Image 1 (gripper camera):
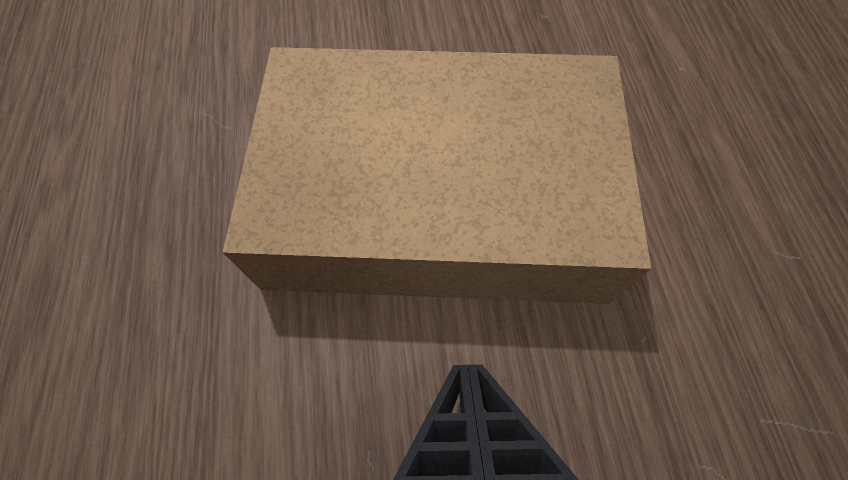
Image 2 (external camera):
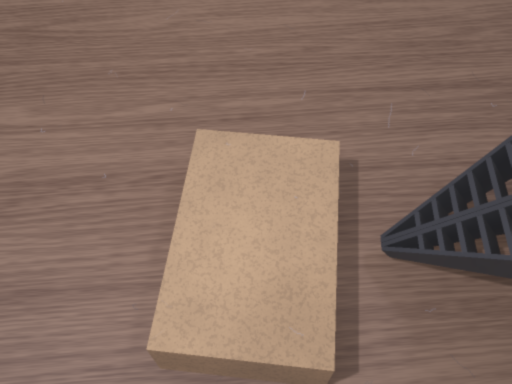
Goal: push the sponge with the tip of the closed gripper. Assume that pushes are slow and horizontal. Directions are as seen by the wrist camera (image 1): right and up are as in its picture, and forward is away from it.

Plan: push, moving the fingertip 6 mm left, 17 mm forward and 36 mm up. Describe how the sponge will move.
It slides along with almost no turn.

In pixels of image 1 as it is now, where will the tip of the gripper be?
[441, 236]
